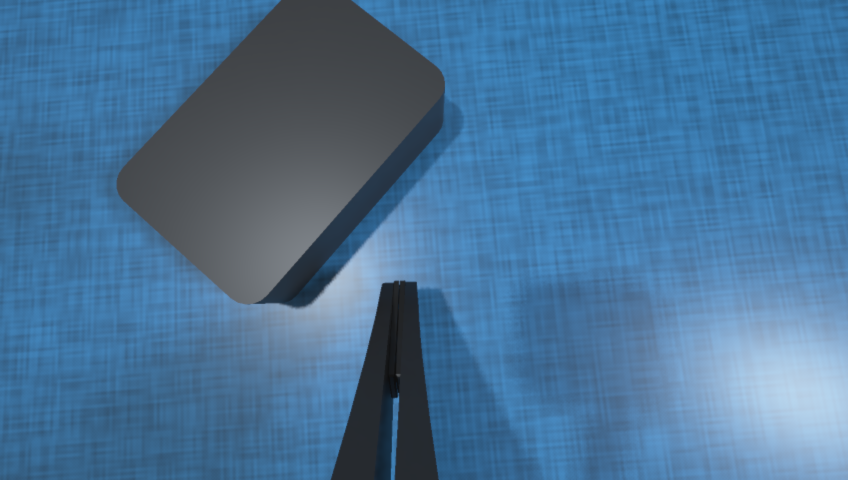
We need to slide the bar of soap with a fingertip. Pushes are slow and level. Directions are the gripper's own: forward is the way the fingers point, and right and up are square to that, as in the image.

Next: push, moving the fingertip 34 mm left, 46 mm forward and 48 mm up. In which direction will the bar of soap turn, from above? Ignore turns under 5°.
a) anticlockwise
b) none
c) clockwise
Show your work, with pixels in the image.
The push goes from (400, 291) to (288, 88).
In the image, it goes mostly up.
The center of mass is at (295, 147). Projected to the push's height, it's at (287, 138).
The push's line passes right of the center of mass.
Pushing up, right of the center of mass, turns it counterclockwise.
Answer: a

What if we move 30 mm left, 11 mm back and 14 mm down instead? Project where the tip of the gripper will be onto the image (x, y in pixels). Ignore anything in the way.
(304, 354)

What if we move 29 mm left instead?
(303, 295)
